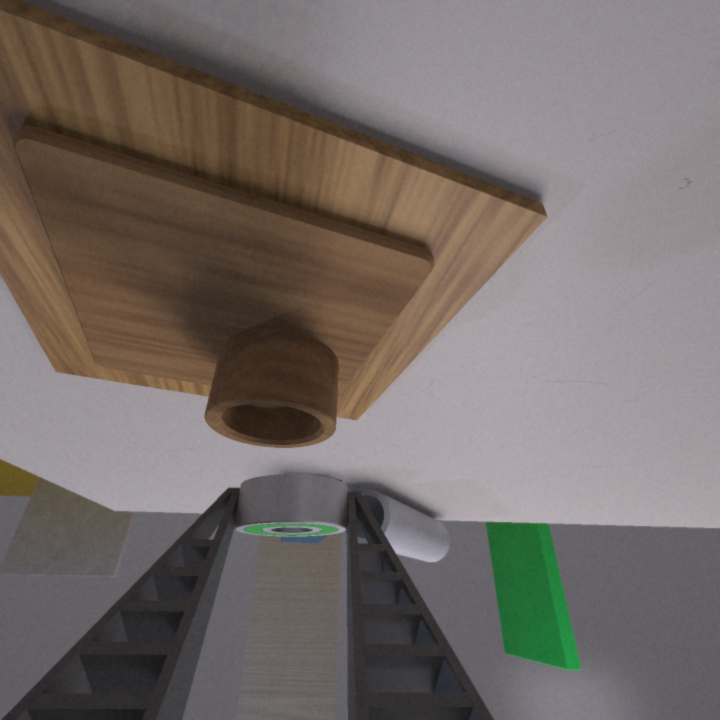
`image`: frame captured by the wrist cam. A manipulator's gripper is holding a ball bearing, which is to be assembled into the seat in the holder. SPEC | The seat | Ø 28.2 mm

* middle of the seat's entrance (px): [271, 426]
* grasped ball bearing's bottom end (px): [294, 487]
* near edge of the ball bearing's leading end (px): [298, 474]
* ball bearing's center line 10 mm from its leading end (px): [292, 528]
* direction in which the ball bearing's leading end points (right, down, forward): [-0.02, -0.86, 0.50]

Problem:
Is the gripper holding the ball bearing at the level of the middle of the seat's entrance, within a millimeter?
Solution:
no
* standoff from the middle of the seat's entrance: 17.2 mm
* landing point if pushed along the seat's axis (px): [300, 426]
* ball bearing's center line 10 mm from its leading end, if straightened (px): [290, 528]

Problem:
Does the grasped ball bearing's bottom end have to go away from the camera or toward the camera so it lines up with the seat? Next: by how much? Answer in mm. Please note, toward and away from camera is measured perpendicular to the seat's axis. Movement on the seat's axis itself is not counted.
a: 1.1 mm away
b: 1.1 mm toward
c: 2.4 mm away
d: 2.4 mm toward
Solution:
c

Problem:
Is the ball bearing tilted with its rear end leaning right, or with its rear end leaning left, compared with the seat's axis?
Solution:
right

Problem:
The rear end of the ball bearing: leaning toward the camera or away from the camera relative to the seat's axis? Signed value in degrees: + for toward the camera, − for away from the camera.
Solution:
-1
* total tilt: 2°
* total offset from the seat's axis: 8.5 mm
